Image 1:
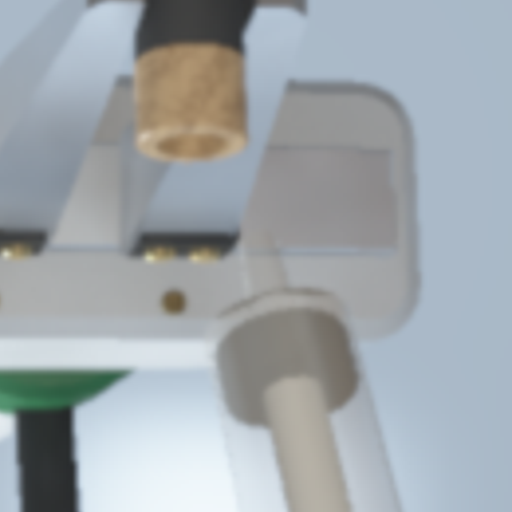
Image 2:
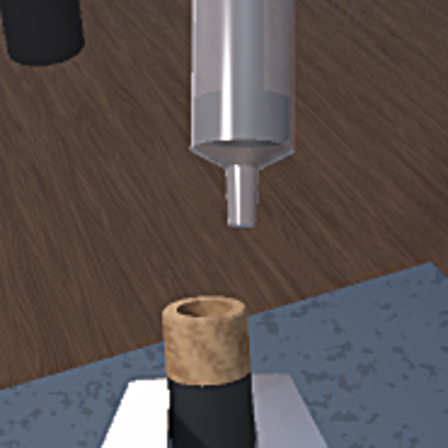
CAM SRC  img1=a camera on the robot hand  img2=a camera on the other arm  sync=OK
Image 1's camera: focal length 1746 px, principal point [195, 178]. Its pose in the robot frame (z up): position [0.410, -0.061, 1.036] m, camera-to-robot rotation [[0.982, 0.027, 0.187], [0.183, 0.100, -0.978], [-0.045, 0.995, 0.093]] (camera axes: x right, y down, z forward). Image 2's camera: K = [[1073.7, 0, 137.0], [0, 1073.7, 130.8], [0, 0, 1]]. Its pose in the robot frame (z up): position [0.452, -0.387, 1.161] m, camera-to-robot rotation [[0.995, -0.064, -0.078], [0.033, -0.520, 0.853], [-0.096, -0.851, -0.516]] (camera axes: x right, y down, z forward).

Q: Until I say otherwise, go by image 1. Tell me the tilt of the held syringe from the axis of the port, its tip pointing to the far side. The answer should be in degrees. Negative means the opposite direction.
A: 19
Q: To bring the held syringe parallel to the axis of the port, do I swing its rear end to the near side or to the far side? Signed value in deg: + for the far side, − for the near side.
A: 19
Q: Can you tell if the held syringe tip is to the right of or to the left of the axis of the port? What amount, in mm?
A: 7 mm right
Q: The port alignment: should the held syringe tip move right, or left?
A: Left
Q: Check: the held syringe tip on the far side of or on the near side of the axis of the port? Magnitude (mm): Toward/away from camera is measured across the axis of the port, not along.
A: 1 mm to the near side
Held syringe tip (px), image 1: [257, 242]
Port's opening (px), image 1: [192, 145]
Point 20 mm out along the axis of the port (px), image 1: [198, 314]
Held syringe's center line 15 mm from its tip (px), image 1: [283, 354]
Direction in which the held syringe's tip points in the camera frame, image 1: [-0.17, -0.78, 0.60]
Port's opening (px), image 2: [204, 308]
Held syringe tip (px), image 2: [242, 225]
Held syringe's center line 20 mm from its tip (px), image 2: [242, 100]
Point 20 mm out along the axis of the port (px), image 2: [195, 180]
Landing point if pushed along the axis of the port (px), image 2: [246, 301]
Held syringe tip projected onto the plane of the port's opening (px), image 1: [252, 140]
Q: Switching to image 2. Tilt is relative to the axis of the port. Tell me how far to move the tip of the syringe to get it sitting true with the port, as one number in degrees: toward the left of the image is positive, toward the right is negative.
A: -4°
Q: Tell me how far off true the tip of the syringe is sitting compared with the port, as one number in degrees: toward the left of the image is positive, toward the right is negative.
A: 4°
